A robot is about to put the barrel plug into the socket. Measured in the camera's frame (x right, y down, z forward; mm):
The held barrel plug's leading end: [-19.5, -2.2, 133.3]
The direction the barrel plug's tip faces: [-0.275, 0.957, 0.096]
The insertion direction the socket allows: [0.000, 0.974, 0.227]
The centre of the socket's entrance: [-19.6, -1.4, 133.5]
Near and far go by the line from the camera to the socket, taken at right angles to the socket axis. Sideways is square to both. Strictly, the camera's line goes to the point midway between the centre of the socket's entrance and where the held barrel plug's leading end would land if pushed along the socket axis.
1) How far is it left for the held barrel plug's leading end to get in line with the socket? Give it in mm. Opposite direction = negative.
0.1
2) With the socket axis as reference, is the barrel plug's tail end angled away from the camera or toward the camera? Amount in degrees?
5° away
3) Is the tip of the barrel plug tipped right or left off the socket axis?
Left
